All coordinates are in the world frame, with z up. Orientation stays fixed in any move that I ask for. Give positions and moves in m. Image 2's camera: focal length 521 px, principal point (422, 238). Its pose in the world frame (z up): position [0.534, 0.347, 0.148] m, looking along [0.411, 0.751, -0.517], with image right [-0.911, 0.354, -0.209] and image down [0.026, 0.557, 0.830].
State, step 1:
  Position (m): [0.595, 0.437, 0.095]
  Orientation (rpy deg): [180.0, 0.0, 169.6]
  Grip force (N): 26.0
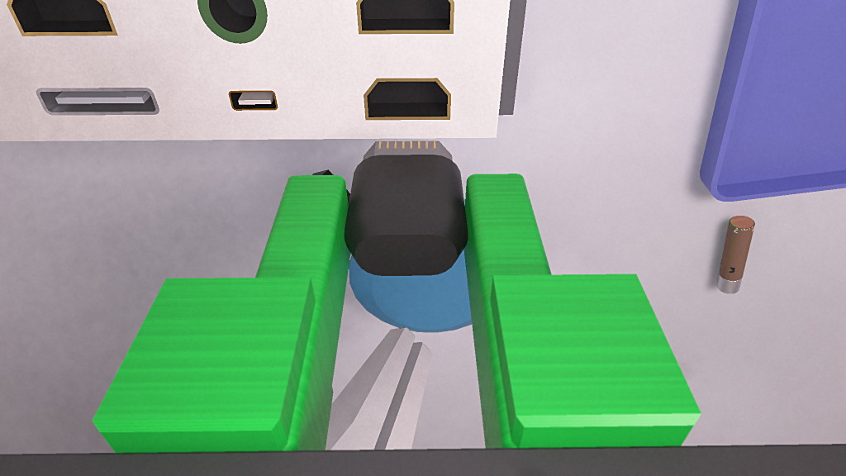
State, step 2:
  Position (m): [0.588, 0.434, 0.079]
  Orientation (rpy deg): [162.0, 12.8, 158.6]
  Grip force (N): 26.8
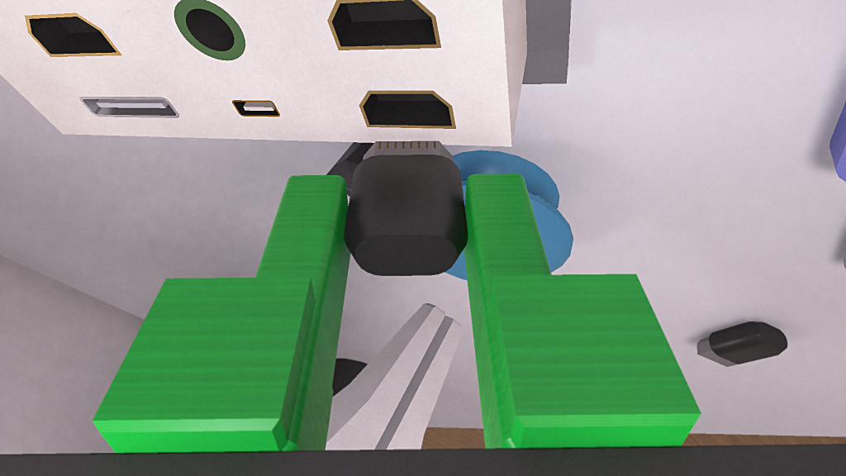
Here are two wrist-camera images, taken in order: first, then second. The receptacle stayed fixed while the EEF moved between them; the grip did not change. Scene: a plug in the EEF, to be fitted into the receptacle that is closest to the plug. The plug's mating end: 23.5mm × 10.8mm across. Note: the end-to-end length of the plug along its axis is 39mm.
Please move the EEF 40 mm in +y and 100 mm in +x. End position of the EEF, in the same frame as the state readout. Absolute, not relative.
[0.688, 0.474, 0.079]
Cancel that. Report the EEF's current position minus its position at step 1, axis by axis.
[-0.007, -0.003, -0.016]
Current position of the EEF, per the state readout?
[0.588, 0.434, 0.079]
